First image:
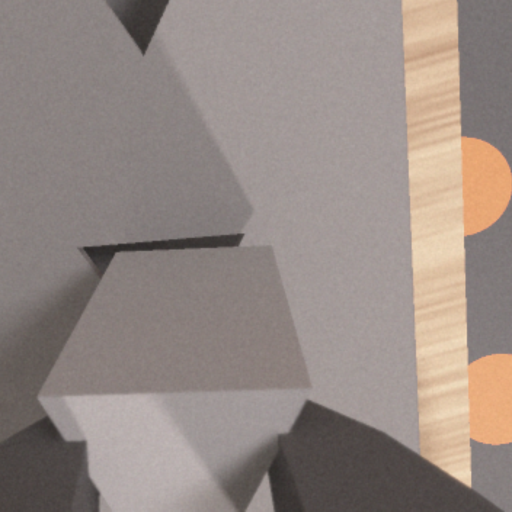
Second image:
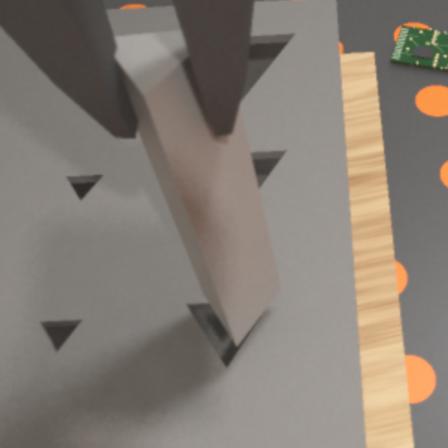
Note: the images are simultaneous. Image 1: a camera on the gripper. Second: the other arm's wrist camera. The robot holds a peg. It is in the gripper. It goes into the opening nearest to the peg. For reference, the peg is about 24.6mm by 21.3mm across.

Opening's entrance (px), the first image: [164, 286]
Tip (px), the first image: [195, 292]
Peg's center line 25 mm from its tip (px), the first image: [191, 331]
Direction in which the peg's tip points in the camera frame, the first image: [0.09, -0.09, 0.99]
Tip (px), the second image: [240, 308]
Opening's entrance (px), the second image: [228, 323]
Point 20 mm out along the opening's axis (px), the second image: [214, 285]
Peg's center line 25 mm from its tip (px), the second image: [220, 247]
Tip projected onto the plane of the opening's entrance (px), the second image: [243, 320]
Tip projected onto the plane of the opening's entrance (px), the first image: [194, 279]
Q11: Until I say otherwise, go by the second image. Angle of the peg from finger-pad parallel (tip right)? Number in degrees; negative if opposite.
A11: +3
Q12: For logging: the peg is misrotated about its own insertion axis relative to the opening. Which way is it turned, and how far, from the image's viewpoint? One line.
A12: clockwise 2 degrees
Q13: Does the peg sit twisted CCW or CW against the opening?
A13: It sits twisted 2° CW.
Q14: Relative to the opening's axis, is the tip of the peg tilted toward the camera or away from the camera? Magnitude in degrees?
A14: 8 degrees toward
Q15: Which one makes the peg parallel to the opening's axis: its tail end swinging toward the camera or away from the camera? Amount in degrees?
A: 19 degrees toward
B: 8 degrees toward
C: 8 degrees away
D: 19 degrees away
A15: B
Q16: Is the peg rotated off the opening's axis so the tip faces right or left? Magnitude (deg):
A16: 1 degree right
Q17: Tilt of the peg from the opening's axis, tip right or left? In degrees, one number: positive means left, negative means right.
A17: -1
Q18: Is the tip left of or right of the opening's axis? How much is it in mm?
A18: 4.9 mm right
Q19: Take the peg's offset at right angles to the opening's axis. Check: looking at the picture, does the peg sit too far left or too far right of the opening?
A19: Too far right
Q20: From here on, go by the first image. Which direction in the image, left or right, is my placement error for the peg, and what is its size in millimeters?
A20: Right, 4.9 mm
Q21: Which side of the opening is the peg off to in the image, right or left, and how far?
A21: Right, 4.9 mm
